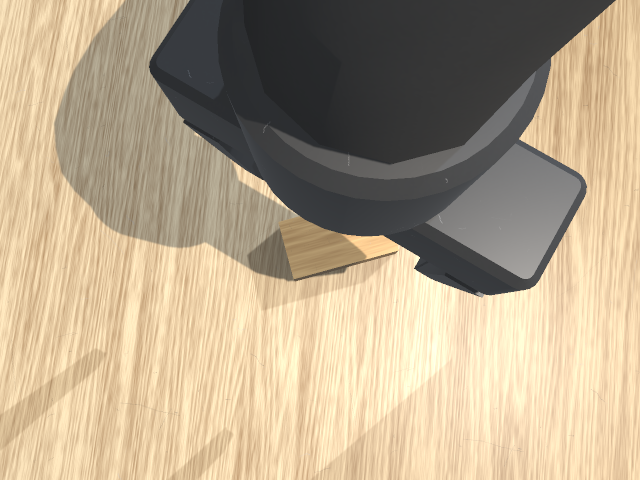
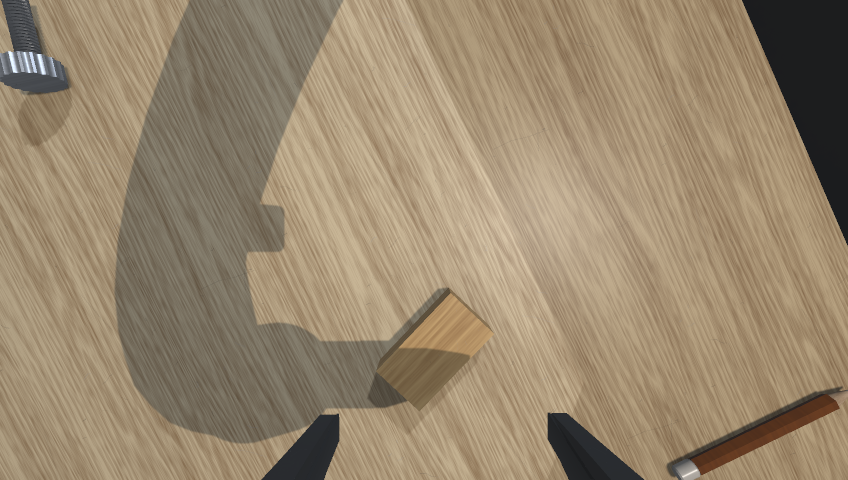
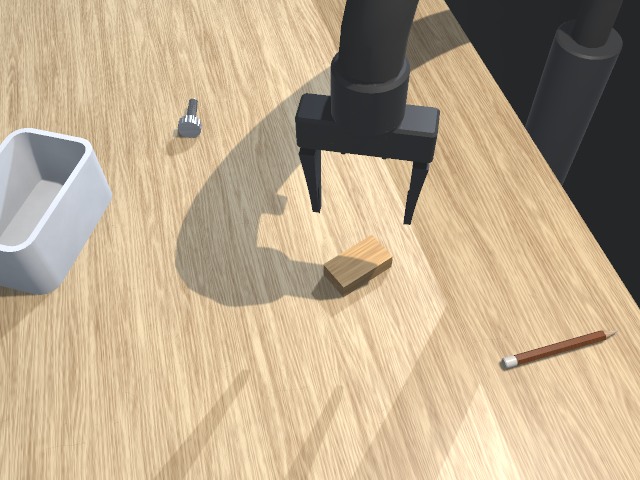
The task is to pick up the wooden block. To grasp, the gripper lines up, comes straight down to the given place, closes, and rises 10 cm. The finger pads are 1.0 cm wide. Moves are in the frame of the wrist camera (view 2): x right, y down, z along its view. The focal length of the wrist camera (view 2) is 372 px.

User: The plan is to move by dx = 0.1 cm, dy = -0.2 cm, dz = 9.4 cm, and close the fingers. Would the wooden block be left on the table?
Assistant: No

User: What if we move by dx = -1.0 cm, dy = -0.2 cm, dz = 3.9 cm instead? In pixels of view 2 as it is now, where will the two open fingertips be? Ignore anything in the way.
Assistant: (336, 383) and (499, 382)

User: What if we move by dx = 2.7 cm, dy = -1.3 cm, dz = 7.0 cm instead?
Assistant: (413, 343) and (553, 342)

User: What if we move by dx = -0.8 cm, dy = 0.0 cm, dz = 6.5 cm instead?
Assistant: (352, 368) and (494, 367)

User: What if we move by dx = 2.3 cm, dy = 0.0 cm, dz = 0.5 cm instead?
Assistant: (400, 420) and (601, 419)

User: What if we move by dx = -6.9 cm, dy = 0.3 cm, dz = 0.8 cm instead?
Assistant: (174, 423) and (370, 422)

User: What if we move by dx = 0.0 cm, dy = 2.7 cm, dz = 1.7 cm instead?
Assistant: (348, 469) and (534, 468)

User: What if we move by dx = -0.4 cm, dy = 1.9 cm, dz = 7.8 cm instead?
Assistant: (361, 392) and (496, 391)
